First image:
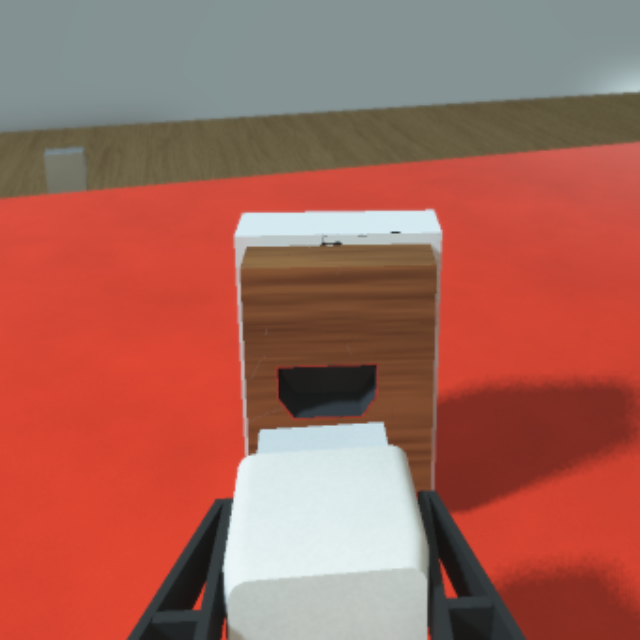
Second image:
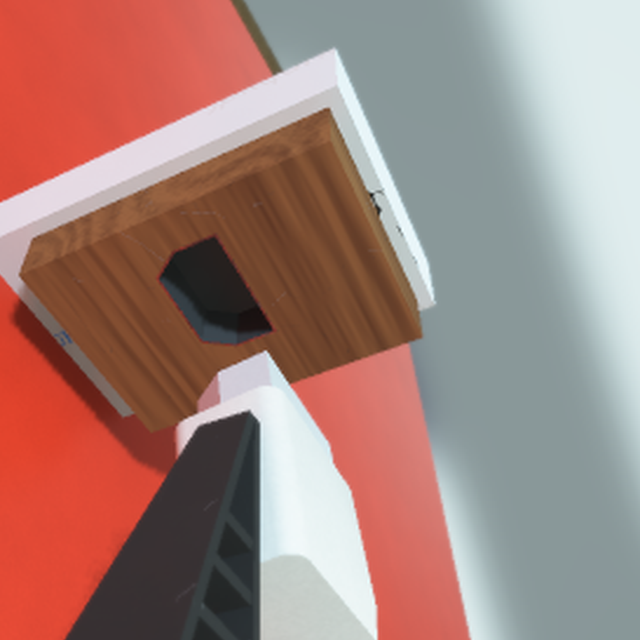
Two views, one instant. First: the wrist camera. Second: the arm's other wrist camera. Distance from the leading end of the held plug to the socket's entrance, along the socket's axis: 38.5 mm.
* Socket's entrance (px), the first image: (327, 391)
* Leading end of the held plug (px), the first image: (322, 458)
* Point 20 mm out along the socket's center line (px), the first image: (326, 446)
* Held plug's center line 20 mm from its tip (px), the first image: (325, 529)
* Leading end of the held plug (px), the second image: (261, 415)
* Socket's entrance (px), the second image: (213, 298)
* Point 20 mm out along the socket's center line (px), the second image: (205, 365)
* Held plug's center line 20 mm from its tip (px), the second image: (273, 510)
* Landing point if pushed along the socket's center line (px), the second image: (267, 275)
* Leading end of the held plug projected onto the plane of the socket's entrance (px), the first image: (325, 349)

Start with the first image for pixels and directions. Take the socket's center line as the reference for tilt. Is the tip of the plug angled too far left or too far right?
Too far left

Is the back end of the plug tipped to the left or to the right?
right

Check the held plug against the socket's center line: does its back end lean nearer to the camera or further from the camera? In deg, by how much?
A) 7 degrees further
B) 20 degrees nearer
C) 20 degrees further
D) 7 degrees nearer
D

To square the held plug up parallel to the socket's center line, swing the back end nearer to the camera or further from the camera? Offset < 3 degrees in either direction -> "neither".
Further

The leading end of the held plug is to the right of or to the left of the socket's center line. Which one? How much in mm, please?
Left, 0.7 mm

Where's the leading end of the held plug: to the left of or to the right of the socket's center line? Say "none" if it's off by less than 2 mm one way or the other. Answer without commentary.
none

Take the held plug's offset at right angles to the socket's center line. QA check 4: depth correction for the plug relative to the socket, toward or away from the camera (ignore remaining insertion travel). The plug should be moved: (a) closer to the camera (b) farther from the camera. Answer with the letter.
b

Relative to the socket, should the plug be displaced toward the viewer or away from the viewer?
Away from the viewer

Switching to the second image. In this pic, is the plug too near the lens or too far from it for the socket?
Too near
